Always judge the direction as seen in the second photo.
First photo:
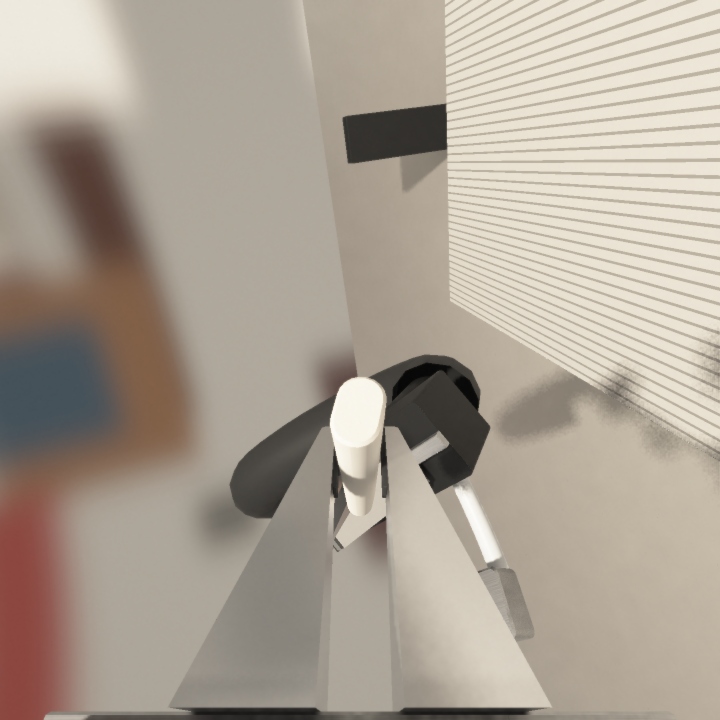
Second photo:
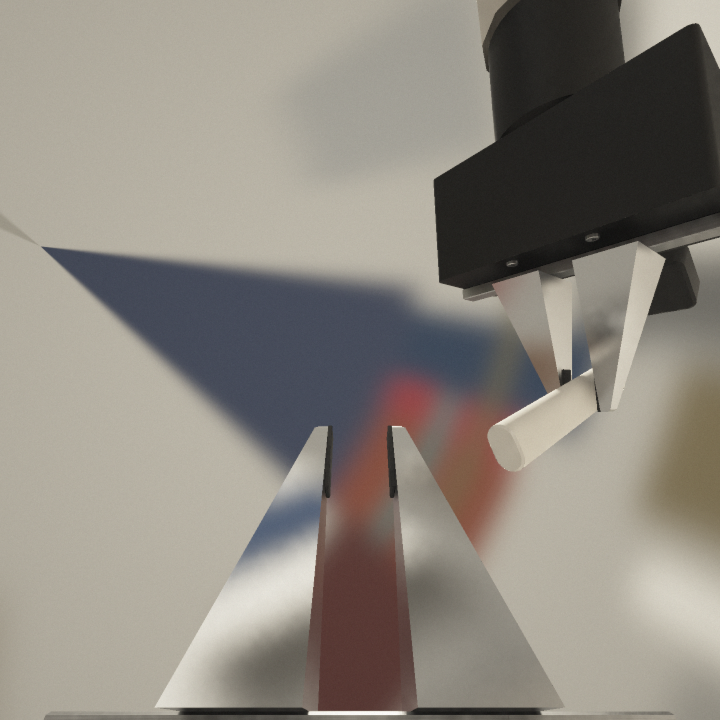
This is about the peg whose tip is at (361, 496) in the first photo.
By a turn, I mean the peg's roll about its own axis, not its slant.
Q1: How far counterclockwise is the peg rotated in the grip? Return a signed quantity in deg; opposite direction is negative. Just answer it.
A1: 13
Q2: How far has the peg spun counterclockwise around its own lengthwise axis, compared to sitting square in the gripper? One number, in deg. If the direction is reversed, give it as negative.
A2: 13
